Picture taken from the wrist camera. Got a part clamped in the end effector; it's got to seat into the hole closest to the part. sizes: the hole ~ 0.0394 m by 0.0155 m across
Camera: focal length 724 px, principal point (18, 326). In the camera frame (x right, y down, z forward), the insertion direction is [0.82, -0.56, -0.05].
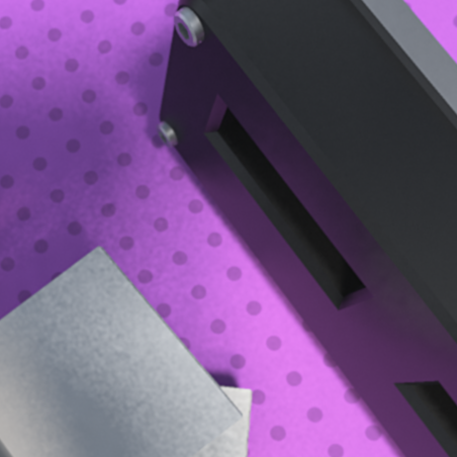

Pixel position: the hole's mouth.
(280, 207)

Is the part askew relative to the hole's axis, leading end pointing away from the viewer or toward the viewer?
away

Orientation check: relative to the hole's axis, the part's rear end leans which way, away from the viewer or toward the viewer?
toward

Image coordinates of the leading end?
(167, 335)

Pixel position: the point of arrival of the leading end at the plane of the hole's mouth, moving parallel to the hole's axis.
(306, 241)

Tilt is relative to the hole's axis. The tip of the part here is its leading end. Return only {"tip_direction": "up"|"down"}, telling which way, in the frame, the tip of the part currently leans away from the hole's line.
{"tip_direction": "up"}

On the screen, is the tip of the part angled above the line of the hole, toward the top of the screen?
Yes

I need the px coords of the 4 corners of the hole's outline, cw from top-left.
(221, 105), (364, 290), (335, 302), (209, 136)

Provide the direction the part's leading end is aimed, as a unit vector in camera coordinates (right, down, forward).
[0.80, -0.60, 0.03]

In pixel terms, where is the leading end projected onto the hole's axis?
(142, 301)

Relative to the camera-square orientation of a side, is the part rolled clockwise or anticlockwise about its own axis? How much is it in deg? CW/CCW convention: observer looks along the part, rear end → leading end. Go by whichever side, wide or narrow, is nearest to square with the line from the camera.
8° anticlockwise

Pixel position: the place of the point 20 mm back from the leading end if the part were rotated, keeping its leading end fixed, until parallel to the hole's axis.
(75, 397)

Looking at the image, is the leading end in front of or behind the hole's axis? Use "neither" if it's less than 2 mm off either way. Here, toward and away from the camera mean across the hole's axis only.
neither

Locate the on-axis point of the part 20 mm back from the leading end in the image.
(78, 402)

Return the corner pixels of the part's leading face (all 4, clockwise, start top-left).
(102, 247), (242, 413), (230, 422), (104, 270)

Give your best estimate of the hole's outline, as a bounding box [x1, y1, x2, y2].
[209, 105, 364, 302]

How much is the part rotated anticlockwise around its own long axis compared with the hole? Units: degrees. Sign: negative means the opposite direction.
7

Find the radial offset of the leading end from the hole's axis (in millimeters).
8
